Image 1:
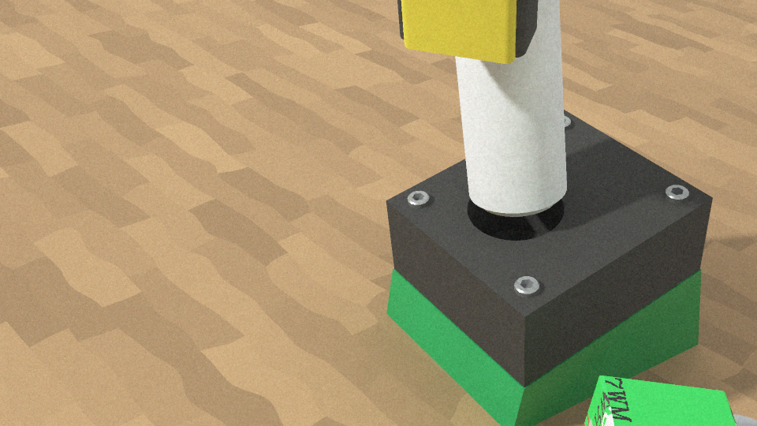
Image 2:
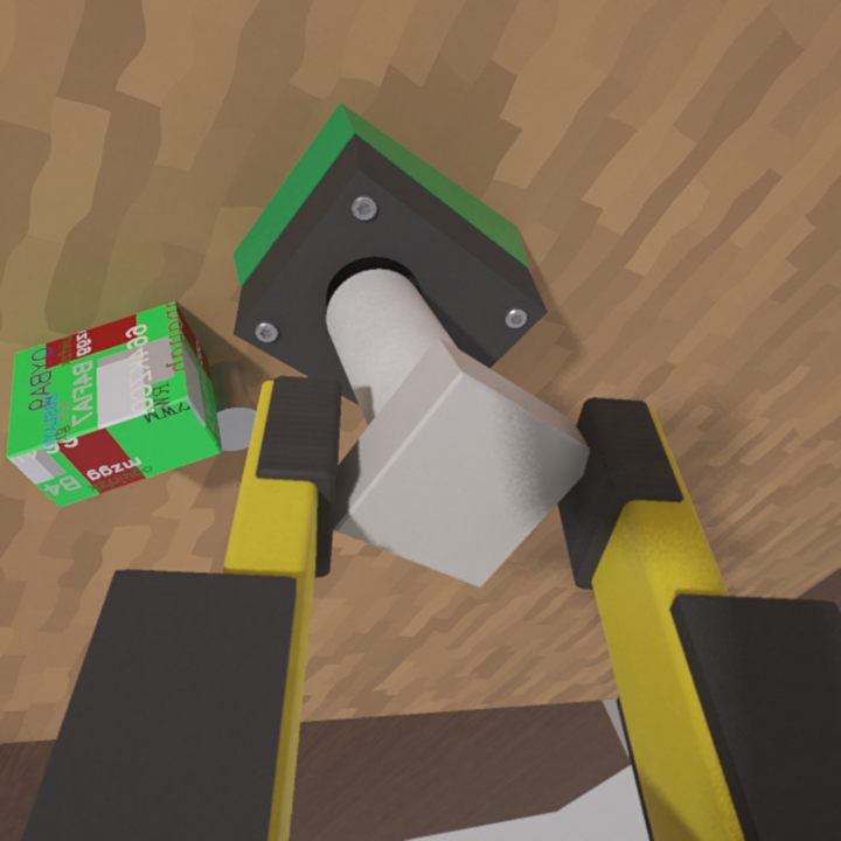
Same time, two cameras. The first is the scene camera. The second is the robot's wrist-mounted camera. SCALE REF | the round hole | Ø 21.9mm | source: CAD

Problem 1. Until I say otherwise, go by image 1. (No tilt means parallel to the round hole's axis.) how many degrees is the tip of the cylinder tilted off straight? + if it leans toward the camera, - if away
+11.3°

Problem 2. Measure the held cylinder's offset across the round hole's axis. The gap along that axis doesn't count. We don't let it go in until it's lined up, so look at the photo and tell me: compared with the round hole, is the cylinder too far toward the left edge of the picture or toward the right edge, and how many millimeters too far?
Toward the right edge, 0.6 mm

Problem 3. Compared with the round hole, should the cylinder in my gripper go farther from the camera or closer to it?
It should go farther from the camera.

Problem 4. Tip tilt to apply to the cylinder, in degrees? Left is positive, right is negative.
+3.5°

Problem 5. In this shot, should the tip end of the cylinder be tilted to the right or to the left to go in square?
It should be tilted to the left.

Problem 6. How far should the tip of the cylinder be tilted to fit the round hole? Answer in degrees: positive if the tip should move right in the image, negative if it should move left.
-3.5°
